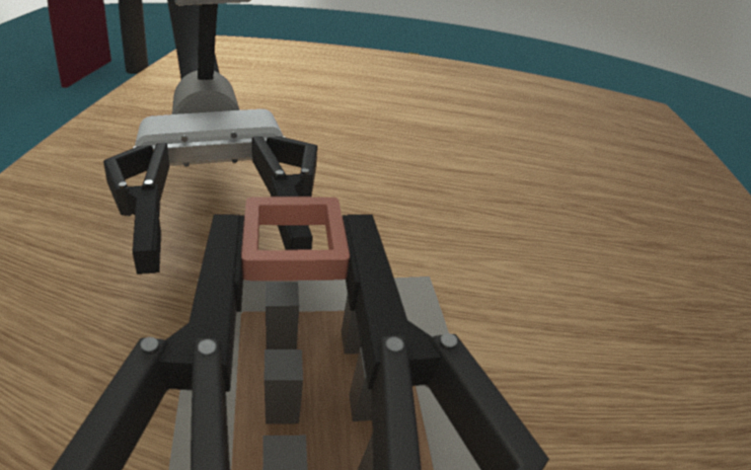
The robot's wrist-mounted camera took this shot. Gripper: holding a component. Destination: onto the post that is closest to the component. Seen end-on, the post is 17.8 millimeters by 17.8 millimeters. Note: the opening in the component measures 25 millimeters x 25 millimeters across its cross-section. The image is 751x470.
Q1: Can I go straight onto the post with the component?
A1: Yes. It's lined up and straight, so push it straight on.

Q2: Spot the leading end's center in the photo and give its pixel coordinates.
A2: (293, 246)

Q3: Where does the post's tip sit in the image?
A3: (283, 364)

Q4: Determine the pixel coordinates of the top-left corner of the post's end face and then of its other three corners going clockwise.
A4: (264, 349), (301, 349), (303, 380), (264, 380)

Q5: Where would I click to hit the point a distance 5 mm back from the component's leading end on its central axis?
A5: (293, 236)

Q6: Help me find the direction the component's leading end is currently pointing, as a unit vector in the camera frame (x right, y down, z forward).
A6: [0.00, 0.84, 0.54]

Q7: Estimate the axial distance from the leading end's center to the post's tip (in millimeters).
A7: 74.2

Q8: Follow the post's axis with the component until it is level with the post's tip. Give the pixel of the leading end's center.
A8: (288, 364)

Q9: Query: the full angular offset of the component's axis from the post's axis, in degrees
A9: 0.0
